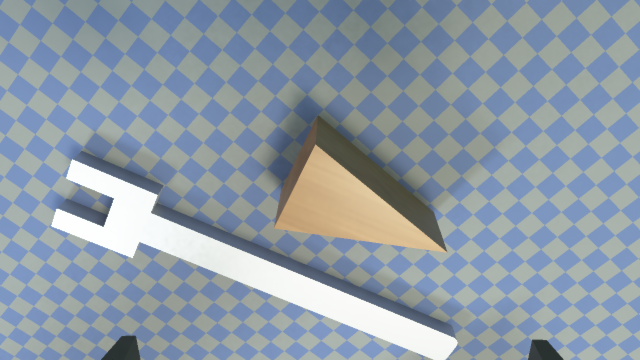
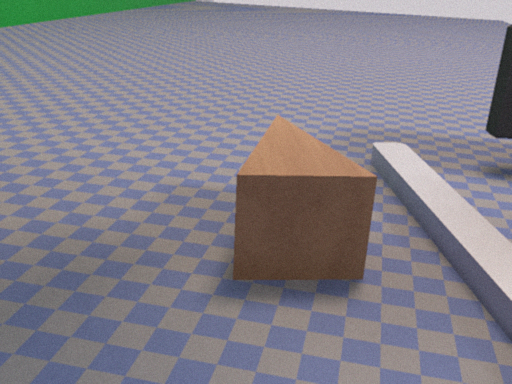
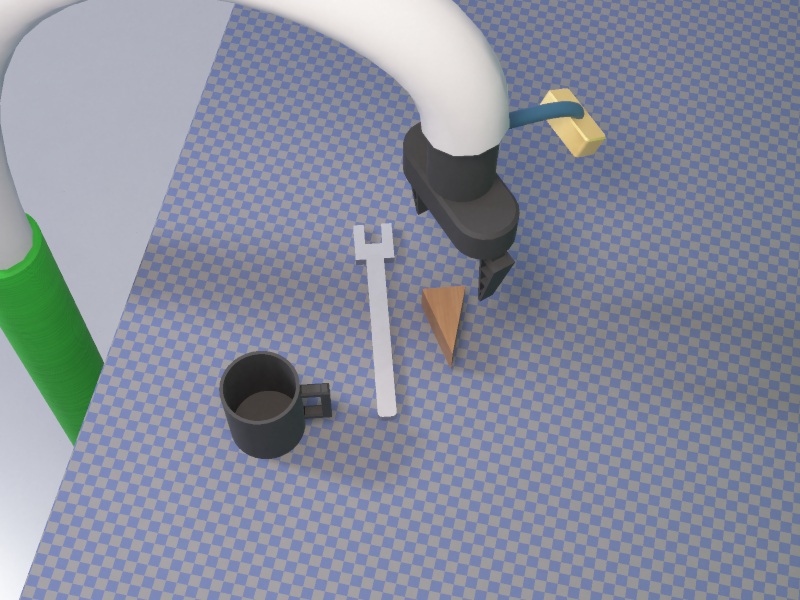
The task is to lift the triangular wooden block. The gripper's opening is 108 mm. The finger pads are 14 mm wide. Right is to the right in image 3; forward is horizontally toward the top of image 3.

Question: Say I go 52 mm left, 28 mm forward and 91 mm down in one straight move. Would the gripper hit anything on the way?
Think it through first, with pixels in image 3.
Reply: Path of the gripper's tip: [453, 252] to [399, 273]
Height above the table: 137 mm to 46 mm
Nothing is in the way.
Answer: No.
